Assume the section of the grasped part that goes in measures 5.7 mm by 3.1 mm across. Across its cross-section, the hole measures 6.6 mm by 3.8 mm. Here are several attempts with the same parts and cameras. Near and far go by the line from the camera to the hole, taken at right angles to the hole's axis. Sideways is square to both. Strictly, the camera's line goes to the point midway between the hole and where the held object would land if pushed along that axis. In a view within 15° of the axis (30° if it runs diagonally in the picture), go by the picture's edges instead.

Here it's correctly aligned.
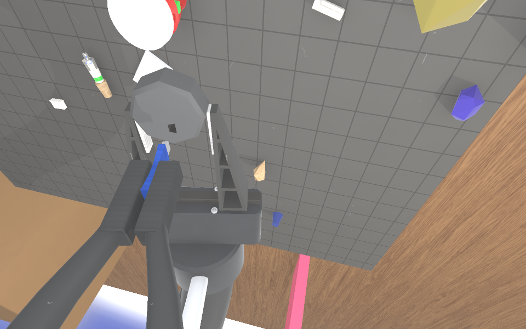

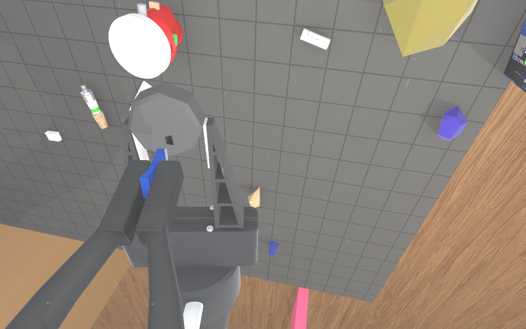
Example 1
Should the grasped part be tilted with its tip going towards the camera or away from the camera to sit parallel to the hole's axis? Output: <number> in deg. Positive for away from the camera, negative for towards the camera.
-11

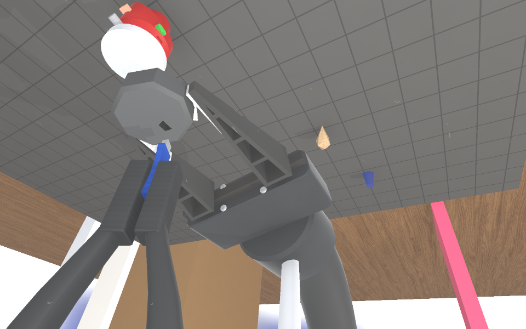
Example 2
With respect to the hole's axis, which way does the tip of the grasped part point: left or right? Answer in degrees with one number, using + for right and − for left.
5
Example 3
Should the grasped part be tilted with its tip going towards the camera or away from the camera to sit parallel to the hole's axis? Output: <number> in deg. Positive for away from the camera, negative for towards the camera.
8

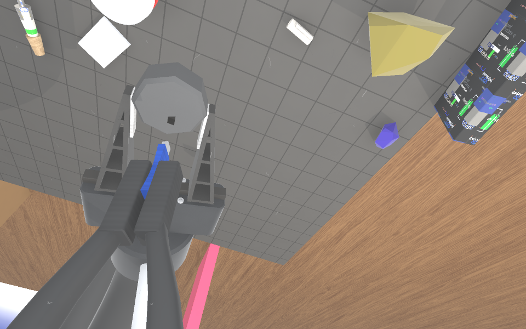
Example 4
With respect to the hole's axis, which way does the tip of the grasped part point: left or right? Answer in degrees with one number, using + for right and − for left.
6
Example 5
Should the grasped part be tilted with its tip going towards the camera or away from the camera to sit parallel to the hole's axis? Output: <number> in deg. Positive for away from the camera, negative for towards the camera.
0

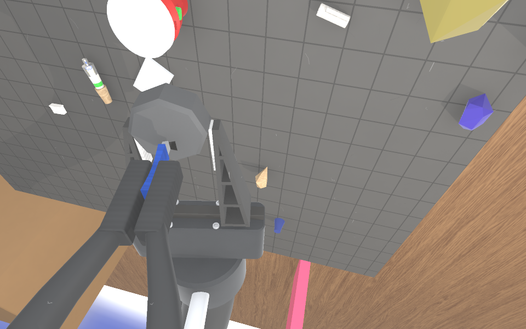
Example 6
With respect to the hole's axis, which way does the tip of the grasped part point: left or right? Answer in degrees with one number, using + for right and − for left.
0

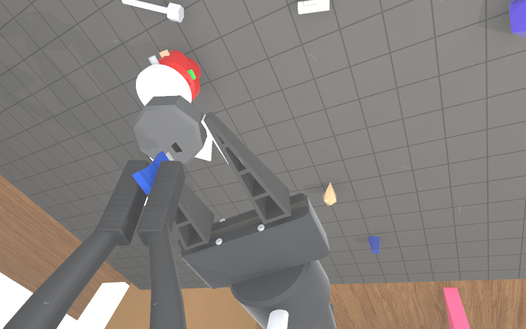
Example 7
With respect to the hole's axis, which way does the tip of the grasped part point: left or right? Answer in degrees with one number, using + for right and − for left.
8
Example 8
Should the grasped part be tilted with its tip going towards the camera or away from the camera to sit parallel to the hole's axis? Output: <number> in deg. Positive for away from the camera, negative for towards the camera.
-12
